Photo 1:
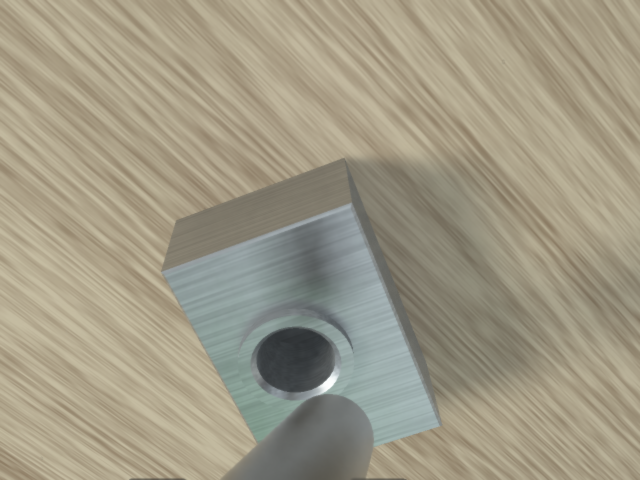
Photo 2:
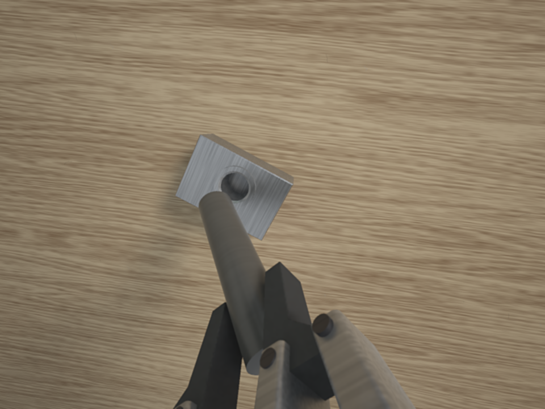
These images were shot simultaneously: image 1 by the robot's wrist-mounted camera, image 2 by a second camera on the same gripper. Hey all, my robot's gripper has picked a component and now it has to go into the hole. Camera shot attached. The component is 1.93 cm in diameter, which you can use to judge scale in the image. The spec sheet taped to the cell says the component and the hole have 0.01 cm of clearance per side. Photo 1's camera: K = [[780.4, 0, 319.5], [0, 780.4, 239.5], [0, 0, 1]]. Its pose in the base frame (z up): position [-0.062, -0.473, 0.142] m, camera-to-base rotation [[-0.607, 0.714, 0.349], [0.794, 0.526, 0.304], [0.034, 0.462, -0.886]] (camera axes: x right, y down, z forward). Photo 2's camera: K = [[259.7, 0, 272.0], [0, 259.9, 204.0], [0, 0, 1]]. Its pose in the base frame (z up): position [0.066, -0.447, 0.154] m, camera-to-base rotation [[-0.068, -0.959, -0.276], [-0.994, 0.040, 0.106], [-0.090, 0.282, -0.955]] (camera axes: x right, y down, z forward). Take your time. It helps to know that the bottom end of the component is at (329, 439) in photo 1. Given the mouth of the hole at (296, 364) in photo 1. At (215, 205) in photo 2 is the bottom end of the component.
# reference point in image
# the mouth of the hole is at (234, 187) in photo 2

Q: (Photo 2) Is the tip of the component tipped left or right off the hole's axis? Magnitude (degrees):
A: 27 degrees left
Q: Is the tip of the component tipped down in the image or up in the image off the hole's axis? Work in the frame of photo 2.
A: up
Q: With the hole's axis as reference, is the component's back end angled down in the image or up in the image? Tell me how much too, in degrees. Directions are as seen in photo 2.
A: 18 degrees down
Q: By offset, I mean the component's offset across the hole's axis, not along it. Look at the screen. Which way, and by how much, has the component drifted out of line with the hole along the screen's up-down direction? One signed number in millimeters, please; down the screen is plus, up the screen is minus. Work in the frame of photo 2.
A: +4.7 mm
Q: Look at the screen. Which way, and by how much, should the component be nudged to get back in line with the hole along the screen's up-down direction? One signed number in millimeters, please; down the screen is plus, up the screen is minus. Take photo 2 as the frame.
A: -4.7 mm
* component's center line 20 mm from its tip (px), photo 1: (318, 457)
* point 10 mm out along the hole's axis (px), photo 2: (230, 190)
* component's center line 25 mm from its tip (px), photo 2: (225, 231)
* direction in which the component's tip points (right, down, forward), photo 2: [-0.38, -0.54, 0.75]
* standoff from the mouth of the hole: 0.0271 m
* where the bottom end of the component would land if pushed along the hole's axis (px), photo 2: (227, 194)
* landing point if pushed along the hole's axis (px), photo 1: (324, 363)
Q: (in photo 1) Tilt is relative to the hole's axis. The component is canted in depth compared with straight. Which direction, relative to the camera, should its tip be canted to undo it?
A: Toward the camera
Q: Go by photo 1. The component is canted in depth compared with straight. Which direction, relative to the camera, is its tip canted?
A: Away from the camera
